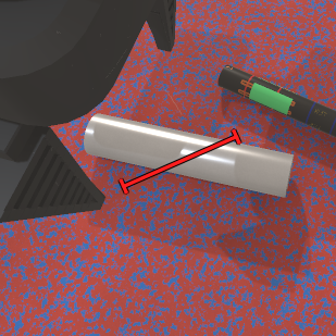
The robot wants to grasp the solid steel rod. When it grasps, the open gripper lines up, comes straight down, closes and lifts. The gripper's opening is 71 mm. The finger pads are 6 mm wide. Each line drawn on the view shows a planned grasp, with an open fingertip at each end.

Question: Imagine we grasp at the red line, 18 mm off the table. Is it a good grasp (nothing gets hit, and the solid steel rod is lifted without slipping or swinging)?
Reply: No.
